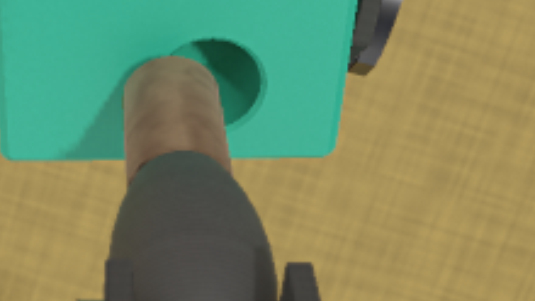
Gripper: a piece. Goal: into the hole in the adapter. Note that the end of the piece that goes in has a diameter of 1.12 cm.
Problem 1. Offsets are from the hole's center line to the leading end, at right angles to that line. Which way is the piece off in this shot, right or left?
It's off to the left.
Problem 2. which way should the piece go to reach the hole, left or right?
right
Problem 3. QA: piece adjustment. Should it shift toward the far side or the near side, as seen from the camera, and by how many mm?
Far side, 1.0 mm
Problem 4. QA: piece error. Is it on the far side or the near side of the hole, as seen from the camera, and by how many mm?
Near side, 1.0 mm
